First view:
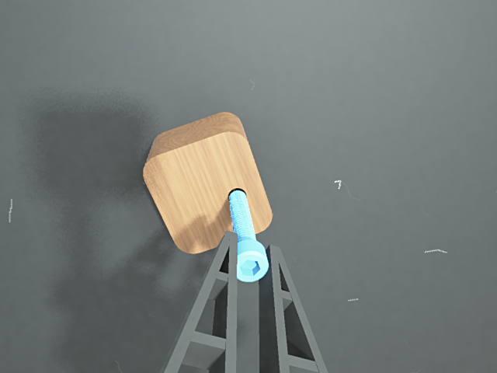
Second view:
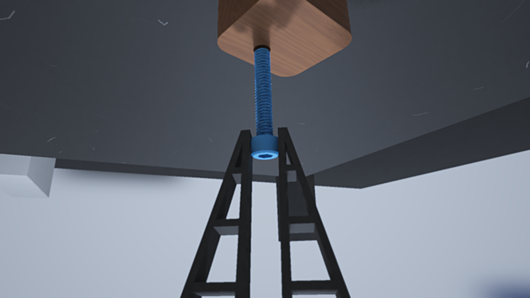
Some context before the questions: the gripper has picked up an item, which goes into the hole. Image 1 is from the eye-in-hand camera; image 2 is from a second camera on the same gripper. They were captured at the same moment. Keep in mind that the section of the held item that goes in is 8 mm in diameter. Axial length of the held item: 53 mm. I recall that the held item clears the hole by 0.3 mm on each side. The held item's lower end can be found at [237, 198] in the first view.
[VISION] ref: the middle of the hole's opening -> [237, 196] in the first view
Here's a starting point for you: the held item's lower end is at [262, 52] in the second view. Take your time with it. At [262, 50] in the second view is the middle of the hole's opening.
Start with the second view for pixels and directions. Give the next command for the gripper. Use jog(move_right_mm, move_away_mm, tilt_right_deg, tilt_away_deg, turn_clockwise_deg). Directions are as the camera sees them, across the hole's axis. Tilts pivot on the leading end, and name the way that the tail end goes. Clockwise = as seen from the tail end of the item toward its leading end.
jog(0.0, 0.1, 0, 0, 0)
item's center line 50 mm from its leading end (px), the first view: [249, 263]
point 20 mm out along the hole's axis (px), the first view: [241, 217]
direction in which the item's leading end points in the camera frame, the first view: [-0.11, -0.41, 0.91]
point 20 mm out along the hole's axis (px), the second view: [263, 86]
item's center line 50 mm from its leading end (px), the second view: [265, 149]
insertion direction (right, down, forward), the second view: [-0.03, -0.95, 0.30]
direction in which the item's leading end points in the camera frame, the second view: [-0.03, -0.95, 0.30]
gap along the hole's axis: 1.5 mm
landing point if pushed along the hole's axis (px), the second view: [261, 49]
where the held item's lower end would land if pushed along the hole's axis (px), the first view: [237, 196]
